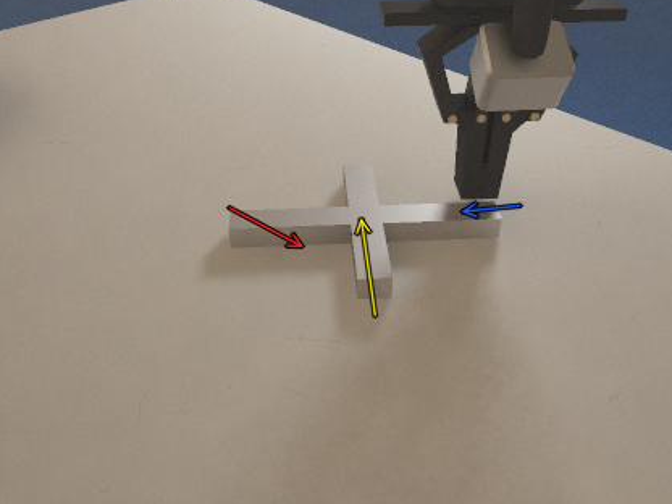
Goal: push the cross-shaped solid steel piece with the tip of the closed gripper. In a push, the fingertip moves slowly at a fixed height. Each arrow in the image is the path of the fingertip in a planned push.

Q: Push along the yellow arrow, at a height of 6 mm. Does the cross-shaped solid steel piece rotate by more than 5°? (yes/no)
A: no
